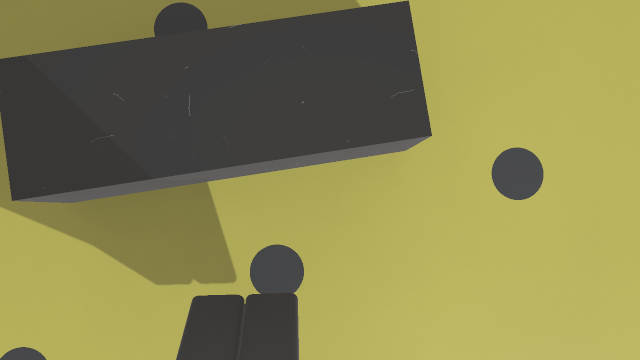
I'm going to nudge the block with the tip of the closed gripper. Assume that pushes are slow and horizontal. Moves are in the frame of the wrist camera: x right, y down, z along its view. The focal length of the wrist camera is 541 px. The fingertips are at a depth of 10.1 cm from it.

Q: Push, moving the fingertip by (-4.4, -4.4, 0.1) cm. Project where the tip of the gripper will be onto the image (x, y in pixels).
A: (15, 106)

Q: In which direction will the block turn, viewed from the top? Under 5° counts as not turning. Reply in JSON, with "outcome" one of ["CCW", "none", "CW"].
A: {"outcome": "CW"}

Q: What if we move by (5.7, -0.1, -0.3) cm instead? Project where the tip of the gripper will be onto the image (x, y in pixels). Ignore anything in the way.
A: (562, 340)

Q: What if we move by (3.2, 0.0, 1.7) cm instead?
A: (406, 315)
